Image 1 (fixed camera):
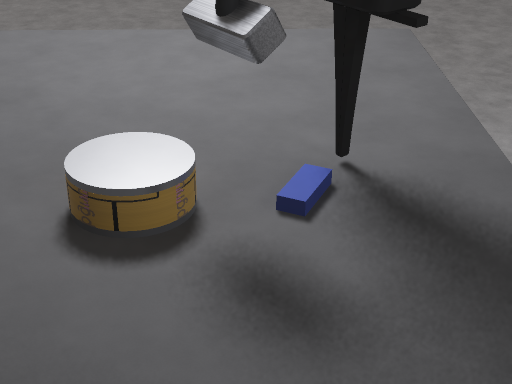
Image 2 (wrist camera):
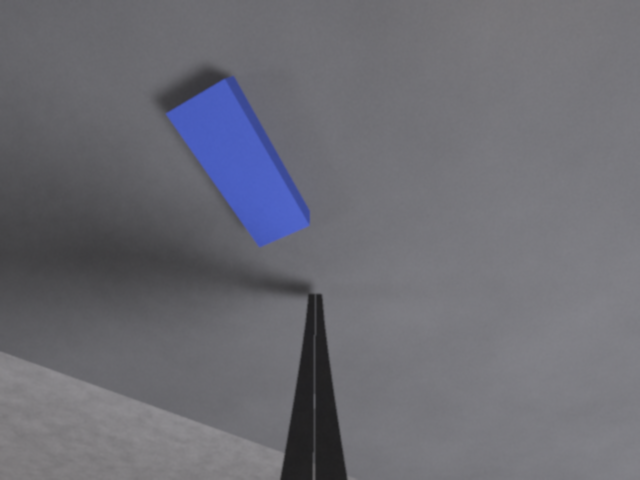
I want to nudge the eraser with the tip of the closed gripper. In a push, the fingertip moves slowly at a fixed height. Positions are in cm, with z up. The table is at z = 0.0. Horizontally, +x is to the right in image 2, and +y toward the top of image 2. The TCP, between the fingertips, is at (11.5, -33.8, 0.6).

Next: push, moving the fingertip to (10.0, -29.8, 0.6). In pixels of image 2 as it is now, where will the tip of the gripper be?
(272, 217)

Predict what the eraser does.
It slides along with almost no turn.
